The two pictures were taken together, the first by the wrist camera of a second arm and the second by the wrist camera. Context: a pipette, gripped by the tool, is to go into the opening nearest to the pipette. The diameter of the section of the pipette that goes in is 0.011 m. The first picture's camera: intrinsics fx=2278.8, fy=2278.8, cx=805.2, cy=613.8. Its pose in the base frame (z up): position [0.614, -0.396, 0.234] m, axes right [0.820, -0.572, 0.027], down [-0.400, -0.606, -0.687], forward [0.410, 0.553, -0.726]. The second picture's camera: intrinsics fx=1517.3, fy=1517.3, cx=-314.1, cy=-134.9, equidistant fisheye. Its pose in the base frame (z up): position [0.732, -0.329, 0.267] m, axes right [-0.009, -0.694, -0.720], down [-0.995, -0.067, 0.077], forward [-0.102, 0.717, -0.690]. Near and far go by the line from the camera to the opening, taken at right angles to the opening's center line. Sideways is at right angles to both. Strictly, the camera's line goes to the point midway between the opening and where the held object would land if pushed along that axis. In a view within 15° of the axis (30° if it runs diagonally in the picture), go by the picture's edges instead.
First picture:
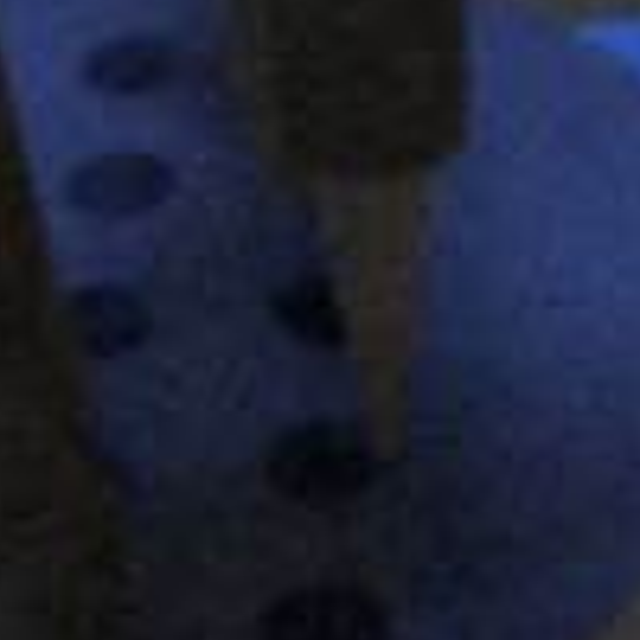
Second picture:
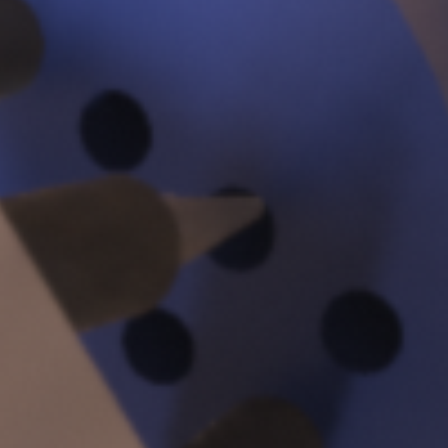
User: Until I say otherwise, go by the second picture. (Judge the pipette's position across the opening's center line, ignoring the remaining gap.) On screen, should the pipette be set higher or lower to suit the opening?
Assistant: lower
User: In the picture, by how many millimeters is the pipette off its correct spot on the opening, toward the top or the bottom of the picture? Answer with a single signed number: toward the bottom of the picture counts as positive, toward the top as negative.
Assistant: -1.1 mm
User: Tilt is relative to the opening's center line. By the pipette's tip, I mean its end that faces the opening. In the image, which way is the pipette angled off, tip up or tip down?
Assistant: Tip down
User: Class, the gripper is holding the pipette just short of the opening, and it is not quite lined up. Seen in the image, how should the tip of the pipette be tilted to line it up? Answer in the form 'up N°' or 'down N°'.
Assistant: up 8°
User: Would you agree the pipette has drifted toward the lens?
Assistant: Yes
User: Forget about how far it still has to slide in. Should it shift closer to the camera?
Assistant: No
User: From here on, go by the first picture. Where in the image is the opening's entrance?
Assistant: (327,458)
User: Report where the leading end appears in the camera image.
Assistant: (386,449)
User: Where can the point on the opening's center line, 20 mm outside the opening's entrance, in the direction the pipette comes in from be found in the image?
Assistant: (297,279)
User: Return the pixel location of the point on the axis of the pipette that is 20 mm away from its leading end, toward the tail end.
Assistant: (377,251)
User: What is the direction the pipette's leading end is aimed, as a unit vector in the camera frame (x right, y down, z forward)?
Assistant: [-0.08, 0.77, 0.63]
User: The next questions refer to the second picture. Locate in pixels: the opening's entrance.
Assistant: (235,229)
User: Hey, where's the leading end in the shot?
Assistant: (257,206)
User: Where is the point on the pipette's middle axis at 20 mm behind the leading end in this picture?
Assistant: (175,230)
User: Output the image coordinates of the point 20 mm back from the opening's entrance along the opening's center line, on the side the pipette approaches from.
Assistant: (161,275)
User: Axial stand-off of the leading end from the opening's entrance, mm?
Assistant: 1.6 mm
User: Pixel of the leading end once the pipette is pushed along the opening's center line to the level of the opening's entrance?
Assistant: (262,203)
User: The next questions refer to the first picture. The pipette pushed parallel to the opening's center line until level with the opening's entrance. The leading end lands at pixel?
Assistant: (388,462)
